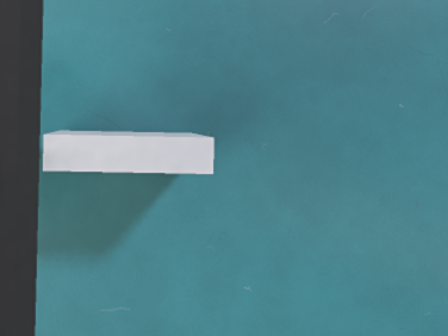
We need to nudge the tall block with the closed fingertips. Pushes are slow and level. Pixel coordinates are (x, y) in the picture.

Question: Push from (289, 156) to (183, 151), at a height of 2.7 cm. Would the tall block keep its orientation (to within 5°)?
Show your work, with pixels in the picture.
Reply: In the picture, it goes mostly left.
The center of mass is at (126, 149).
The push's line passes through the center of mass.
Pushing left, through the center of mass, slides it with almost no turn.
Answer: Yes.
